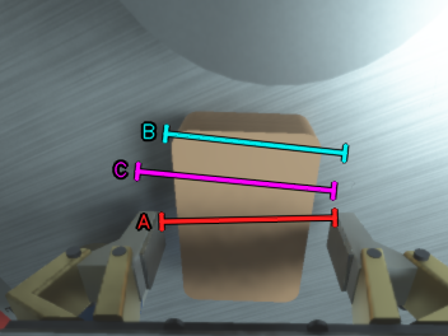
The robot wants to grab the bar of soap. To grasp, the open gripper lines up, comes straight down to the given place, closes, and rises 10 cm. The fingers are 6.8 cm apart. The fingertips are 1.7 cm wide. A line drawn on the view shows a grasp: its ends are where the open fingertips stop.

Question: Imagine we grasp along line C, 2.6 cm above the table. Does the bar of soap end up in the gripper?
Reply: No.
